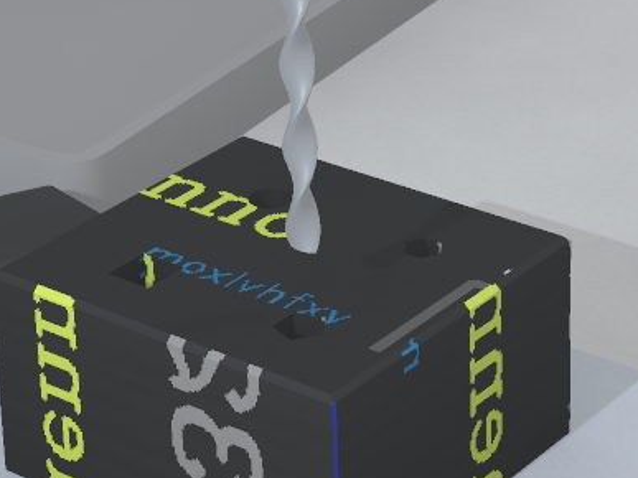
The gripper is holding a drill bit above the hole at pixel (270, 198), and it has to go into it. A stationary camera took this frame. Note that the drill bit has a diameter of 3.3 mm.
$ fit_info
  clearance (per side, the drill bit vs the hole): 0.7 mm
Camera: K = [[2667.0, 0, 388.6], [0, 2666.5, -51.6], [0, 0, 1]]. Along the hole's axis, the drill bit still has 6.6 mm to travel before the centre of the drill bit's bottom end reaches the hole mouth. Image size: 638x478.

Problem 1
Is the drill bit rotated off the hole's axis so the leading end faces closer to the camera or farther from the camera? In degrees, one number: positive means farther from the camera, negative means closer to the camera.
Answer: 0

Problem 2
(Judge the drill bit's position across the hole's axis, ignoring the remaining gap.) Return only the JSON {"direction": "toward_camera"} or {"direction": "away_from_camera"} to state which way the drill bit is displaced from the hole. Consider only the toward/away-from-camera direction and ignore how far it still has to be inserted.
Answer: {"direction": "toward_camera"}

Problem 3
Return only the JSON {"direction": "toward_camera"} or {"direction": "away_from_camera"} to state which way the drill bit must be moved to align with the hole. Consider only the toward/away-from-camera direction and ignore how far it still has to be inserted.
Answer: {"direction": "away_from_camera"}

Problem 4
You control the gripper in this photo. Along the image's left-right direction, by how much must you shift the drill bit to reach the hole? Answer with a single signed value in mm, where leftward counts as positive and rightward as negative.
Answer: +3.0 mm

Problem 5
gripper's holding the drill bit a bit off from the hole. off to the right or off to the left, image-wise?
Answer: to the right

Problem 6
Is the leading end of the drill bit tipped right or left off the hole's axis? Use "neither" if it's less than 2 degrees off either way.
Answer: neither
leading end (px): (303, 247)
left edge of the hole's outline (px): (248, 199)
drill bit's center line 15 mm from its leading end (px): (298, 101)
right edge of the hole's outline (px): (293, 197)
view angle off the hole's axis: 64 degrees
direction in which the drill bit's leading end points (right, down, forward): [0.02, 0.93, 0.36]
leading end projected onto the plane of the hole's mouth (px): (305, 309)
